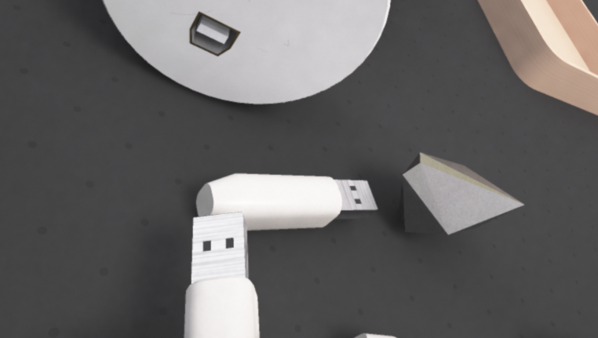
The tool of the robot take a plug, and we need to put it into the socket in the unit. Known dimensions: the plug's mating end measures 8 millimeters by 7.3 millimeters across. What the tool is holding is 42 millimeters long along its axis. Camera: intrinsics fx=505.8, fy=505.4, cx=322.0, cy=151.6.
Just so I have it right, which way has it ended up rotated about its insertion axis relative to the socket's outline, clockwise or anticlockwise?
Anticlockwise

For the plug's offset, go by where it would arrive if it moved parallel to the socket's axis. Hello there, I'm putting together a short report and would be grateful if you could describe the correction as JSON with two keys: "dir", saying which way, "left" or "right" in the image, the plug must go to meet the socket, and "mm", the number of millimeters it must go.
{"dir": "left", "mm": 9}

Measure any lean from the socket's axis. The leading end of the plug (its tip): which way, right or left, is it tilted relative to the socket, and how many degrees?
Left, 8.3°

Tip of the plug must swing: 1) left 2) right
2

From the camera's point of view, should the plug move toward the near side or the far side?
Toward the near side.
